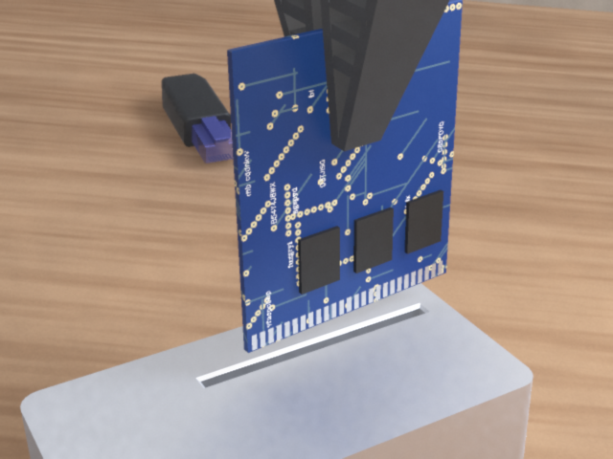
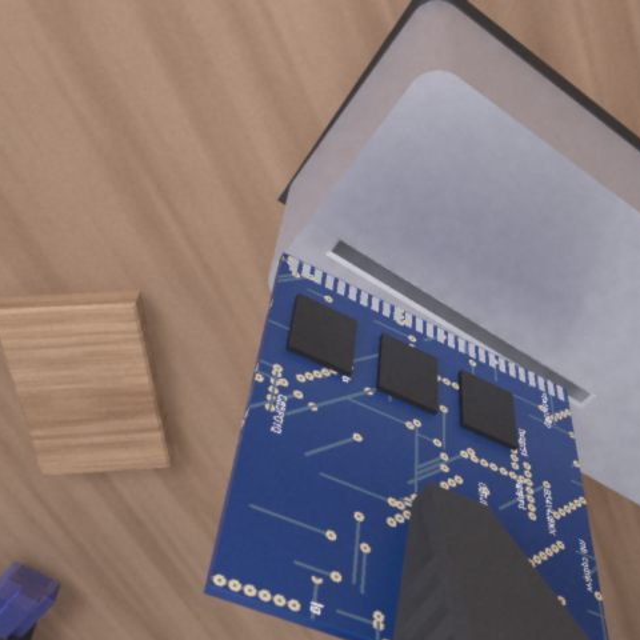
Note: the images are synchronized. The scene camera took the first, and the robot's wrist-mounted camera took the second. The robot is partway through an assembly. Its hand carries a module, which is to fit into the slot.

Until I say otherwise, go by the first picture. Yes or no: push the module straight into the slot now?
No. Turn the module 6 degrees clockwise, as seen from its back end. Shift the module 7.1 mm to the left and 4.1 mm nearer to the camera. Then push it straight in.
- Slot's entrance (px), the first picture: (318,343)
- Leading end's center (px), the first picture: (351,309)
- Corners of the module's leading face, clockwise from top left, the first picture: (246,349), (439,271), (443,274), (251,352)
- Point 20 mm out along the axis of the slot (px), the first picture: (317,264)
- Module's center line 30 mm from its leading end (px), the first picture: (351,185)
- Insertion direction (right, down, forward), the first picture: [0.02, 0.88, 0.48]
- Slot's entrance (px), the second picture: (469,329)
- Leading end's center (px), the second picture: (431,327)
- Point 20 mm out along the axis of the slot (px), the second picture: (473,406)
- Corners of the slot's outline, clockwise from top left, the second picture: (339,241), (591,396), (581,405), (330,253)
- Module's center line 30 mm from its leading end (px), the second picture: (431,455)
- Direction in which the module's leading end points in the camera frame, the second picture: [-0.03, -0.65, 0.76]
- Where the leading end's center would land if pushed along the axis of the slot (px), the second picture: (431,306)
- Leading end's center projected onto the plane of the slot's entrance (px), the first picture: (351,332)
